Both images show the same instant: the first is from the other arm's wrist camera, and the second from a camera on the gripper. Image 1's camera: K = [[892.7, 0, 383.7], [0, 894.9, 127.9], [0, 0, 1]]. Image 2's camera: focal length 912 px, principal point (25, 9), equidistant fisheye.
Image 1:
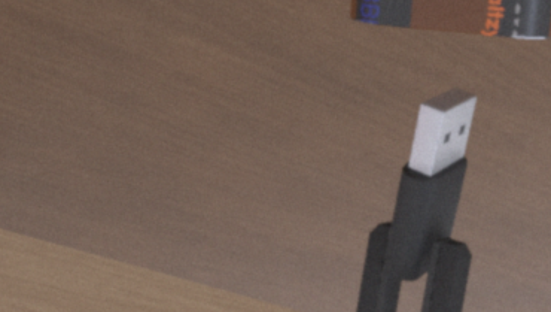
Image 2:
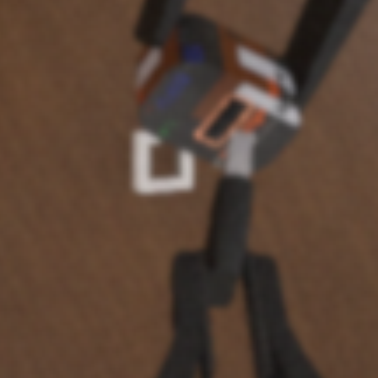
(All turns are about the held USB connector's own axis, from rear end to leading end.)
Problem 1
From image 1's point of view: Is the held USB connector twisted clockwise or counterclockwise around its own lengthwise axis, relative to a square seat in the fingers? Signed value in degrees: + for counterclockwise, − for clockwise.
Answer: -1.4

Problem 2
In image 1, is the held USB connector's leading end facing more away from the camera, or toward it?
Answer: toward

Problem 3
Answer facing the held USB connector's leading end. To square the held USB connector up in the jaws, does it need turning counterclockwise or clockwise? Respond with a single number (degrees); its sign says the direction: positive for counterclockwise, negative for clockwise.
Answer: 1.4

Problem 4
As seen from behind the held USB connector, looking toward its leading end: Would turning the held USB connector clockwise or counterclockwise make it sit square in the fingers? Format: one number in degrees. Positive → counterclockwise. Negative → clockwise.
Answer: -1.4
